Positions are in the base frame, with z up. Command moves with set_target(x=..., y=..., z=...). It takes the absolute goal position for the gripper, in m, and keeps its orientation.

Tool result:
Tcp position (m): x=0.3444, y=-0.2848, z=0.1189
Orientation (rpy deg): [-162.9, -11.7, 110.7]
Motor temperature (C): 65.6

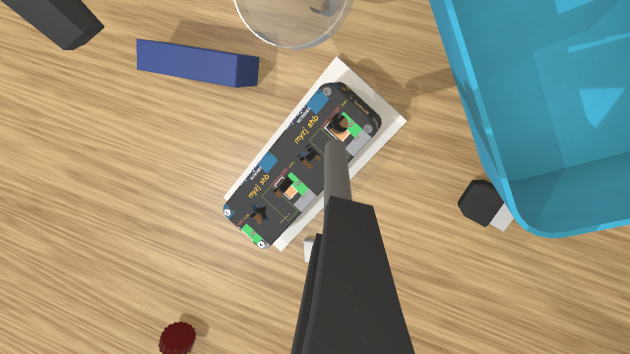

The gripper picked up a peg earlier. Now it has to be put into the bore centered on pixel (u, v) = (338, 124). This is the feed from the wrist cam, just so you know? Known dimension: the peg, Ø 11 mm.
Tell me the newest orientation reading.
[-162.9, -11.7, 110.7]

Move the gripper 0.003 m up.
set_target(x=0.3444, y=-0.2848, z=0.1219)
